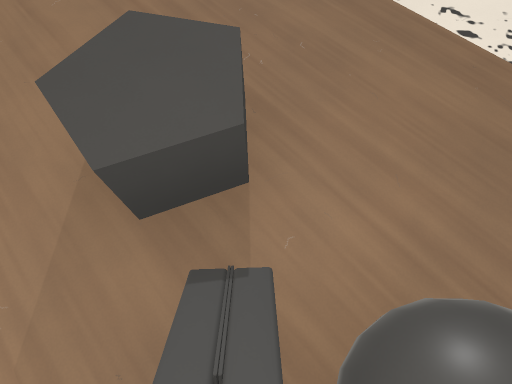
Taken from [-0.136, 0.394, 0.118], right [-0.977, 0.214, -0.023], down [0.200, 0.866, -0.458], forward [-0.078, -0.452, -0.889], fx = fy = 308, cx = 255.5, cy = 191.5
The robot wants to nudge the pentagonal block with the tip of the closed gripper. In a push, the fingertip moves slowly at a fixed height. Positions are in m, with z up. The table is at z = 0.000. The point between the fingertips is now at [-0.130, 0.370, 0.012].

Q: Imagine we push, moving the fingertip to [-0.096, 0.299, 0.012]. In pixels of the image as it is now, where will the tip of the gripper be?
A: [125, 133]

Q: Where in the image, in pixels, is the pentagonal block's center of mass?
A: [164, 112]

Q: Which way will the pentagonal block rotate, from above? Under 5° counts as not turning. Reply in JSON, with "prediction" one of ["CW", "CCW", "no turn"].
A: {"prediction": "CW"}
